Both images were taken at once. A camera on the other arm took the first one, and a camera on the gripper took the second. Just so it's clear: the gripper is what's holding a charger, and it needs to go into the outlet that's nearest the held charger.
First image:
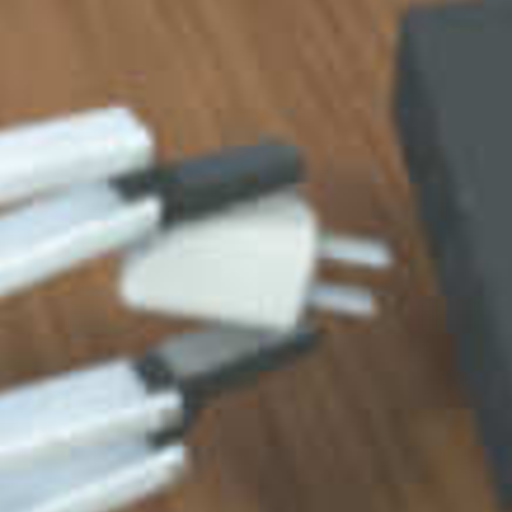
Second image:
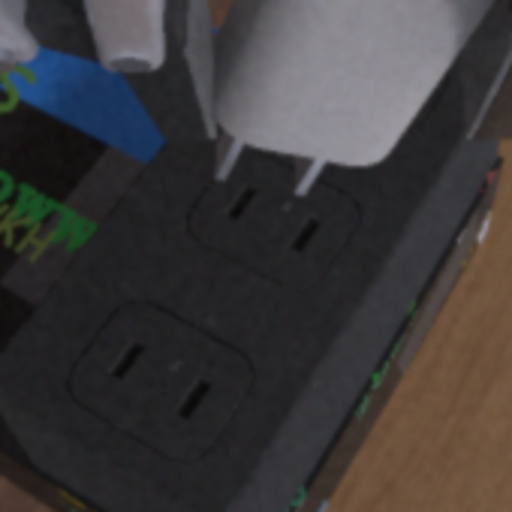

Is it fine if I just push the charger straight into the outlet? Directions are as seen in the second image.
No. Swing the charger's rear end 19° to the left, pivoting on its tip. Turn it 30° clockwise, as seen from its rear end. Shift the charger 2 mm to the right and 3 mm away from the viewer. Then slide it straight in.

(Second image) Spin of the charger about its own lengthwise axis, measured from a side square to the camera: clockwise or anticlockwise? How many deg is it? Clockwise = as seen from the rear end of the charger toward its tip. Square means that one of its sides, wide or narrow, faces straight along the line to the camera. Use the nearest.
anticlockwise, 22°

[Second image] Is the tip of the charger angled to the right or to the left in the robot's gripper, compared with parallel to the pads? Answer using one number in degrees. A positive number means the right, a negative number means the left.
-19
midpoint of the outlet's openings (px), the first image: [452, 255]
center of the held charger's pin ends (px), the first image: [379, 279]
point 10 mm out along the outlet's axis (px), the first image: [411, 261]
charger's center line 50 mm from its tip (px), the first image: [174, 244]
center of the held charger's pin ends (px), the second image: [259, 171]
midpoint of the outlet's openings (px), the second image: [273, 216]
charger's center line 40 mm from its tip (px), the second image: [352, 3]
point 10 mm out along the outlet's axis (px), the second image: [271, 184]
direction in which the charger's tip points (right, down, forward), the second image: [-0.33, 0.57, 0.76]
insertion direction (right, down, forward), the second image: [0.01, 0.60, 0.80]
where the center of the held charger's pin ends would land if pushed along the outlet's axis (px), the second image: [263, 232]
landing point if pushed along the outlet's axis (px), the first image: [456, 268]

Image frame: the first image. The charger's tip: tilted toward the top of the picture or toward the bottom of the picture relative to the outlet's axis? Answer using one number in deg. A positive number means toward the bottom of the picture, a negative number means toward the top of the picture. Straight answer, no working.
16

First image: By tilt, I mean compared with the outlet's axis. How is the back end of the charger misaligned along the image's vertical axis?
Tilted up

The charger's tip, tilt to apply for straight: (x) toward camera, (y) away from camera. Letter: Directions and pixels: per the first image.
x

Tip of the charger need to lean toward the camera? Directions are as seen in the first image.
Yes
